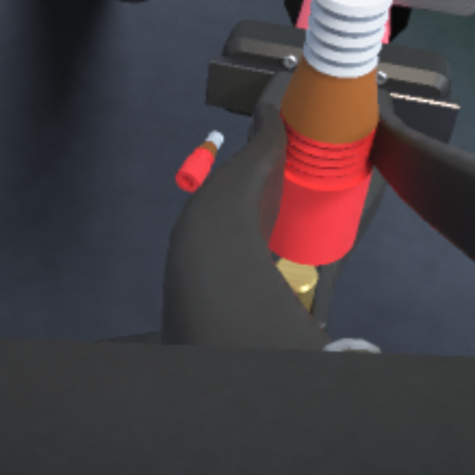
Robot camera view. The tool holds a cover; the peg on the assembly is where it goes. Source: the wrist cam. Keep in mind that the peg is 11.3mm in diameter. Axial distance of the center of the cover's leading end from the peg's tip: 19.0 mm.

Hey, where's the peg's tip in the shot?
(295, 271)
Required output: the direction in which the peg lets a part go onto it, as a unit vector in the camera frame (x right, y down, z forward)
[-0.06, 0.74, 0.67]
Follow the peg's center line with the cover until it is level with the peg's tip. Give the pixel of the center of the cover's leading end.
(296, 277)
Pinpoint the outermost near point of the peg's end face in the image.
(292, 286)
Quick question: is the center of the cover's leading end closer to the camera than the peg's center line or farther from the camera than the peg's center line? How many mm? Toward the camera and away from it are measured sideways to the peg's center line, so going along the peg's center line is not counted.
1.7 mm closer
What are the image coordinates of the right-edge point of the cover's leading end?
(354, 237)
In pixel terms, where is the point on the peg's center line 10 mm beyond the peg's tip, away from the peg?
(300, 245)
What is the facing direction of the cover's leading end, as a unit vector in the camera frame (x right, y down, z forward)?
[-0.06, 0.74, 0.67]
